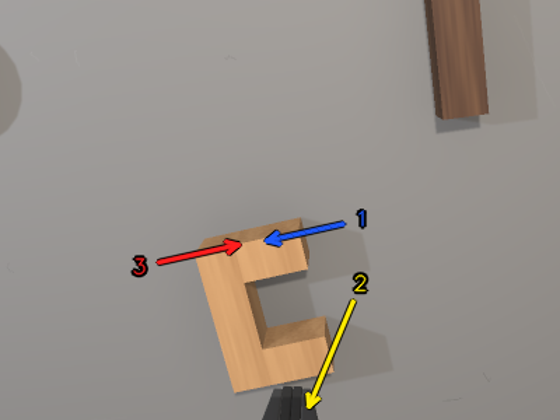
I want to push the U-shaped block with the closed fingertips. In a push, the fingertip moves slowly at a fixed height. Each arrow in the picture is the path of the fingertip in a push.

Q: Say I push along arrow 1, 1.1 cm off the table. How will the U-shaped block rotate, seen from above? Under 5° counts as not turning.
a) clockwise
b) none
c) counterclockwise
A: c
